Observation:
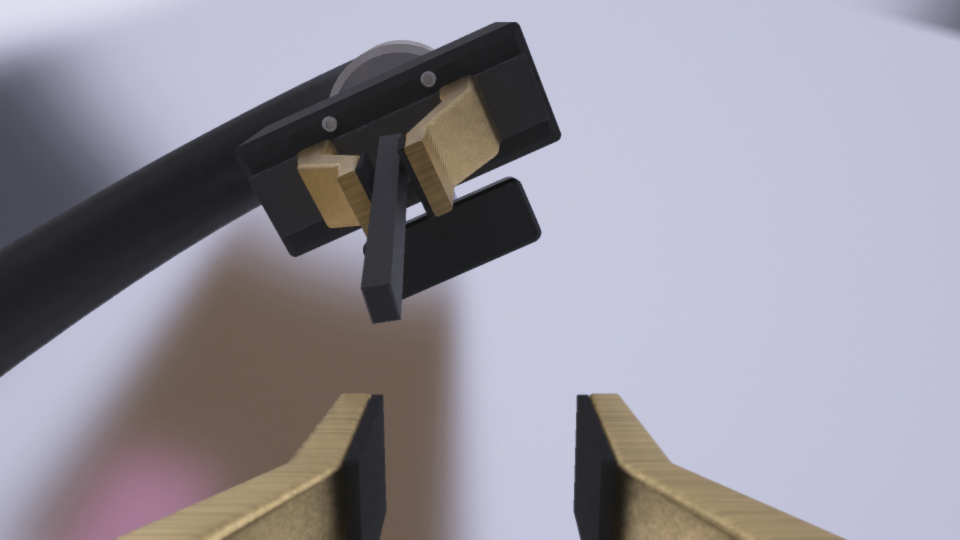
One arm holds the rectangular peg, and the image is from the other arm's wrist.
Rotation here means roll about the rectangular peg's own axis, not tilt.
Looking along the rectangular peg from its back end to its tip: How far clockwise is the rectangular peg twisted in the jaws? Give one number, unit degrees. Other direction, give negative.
-13

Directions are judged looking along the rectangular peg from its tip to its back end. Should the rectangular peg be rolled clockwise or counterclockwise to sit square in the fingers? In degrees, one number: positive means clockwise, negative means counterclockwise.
-13

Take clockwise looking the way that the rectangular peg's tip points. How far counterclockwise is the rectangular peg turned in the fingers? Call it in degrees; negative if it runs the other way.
13

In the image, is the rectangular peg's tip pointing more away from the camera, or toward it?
toward
